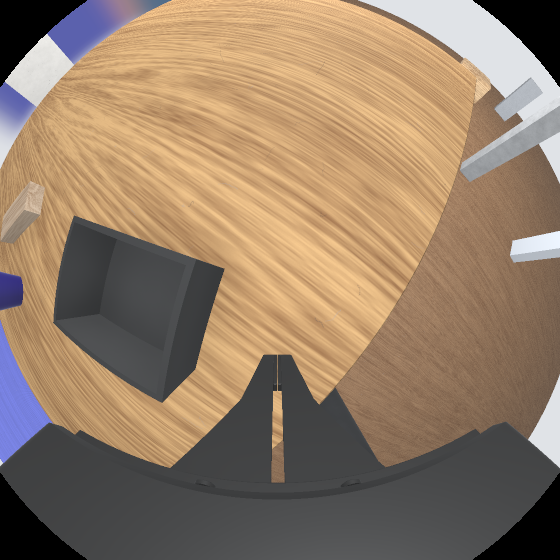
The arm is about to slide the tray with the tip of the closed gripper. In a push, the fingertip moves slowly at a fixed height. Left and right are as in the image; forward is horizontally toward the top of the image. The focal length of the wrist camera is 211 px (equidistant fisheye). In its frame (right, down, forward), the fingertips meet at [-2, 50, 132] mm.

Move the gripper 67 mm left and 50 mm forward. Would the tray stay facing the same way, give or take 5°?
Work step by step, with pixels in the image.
The push goes from [277, 357] to [178, 280].
In the image, it goes mostly left.
The center of mass is at [132, 297]. Projected to the push's height, it's at [142, 296].
The push's line passes above the center of mass.
Pushing left, above the center of mass, turns it counterclockwise.
Answer: No
